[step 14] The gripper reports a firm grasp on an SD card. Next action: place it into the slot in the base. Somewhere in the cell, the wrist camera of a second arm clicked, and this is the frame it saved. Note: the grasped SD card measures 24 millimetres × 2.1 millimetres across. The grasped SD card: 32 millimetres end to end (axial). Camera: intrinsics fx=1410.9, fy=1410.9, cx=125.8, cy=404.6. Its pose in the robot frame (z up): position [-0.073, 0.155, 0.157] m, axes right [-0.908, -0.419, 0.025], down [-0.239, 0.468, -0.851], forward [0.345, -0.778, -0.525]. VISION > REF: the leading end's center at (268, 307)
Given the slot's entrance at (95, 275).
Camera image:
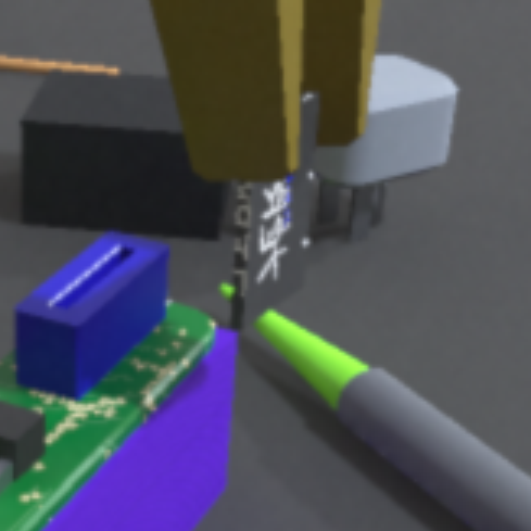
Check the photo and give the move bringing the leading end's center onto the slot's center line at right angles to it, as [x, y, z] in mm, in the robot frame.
[30.6, -0.4, 0.0]

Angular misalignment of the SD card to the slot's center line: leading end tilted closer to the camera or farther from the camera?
closer

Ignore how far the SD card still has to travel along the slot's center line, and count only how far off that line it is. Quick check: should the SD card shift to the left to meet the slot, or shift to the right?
It should shift to the left.

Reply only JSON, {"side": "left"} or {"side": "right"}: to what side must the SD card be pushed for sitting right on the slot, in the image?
{"side": "left"}

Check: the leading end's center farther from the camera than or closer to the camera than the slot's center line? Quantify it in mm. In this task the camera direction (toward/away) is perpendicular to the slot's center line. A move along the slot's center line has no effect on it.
closer, 11.6 mm

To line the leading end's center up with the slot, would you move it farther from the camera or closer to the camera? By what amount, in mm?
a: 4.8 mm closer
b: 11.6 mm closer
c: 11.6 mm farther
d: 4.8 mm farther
c

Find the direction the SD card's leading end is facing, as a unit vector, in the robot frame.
[-0.05, 0.12, -0.99]

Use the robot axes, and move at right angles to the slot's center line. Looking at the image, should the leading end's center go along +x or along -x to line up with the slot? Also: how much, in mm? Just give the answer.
+x, 30.6 mm
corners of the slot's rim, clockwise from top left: (50, 303), (120, 245), (136, 249), (67, 308)
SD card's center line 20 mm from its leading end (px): (277, 184)
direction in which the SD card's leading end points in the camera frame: [-0.03, 0.91, 0.41]
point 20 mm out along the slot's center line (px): (96, 162)
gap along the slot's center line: 1.6 mm
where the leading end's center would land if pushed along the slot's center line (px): (267, 316)
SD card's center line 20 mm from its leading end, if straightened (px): (278, 189)
